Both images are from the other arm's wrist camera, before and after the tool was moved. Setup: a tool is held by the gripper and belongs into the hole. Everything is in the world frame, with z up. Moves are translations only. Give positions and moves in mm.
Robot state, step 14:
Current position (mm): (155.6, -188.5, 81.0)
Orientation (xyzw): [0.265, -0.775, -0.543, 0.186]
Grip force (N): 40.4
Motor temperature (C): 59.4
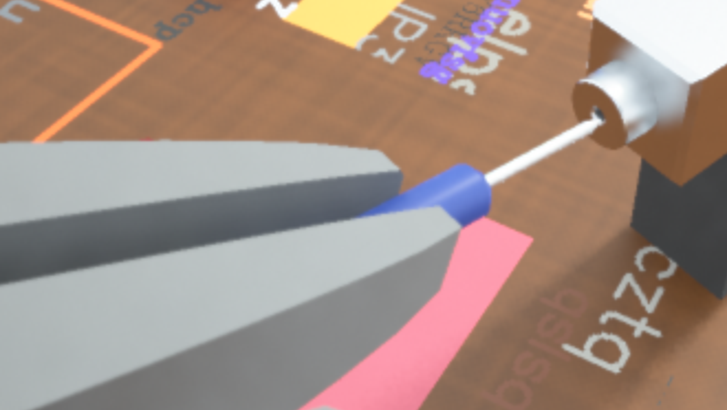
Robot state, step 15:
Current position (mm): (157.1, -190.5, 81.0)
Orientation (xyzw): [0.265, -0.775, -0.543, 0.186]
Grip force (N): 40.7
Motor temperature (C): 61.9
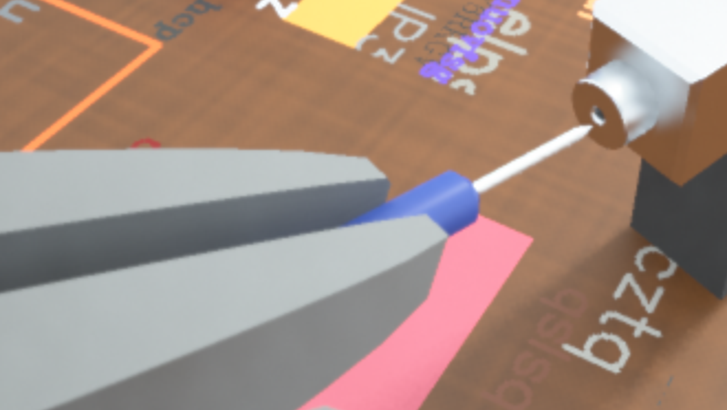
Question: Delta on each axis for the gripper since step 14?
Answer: (1.5, -2.0, 0.0)
